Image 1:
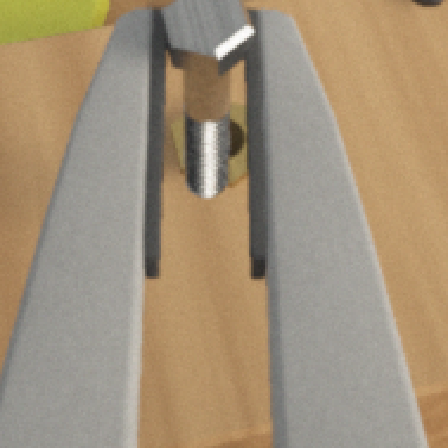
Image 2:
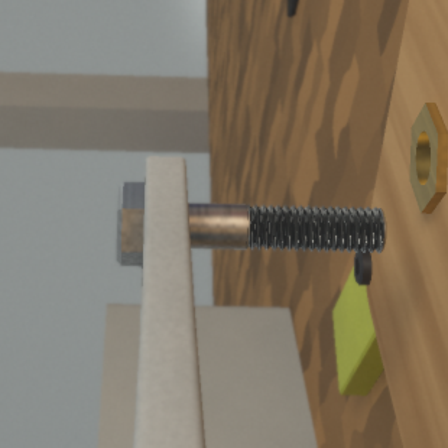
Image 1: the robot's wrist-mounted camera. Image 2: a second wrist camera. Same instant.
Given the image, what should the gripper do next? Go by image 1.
Shift the grasped bolt 1.8 mm right and 10.9 mm to the far side. Then push it straight in.
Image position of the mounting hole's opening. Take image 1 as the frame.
(219, 138)
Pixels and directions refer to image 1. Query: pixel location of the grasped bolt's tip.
(206, 179)
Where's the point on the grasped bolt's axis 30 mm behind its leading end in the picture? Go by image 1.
(207, 38)
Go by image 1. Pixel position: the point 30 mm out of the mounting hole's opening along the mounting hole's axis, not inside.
(222, 3)
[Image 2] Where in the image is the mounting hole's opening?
(423, 158)
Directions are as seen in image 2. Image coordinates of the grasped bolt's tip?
(381, 230)
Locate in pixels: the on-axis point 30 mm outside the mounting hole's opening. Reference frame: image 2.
(200, 152)
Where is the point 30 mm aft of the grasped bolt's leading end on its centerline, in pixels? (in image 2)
(147, 224)
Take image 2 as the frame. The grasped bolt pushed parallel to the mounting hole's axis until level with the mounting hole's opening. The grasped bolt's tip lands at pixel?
(434, 231)
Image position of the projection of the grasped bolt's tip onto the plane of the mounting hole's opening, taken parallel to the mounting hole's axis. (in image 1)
(206, 206)
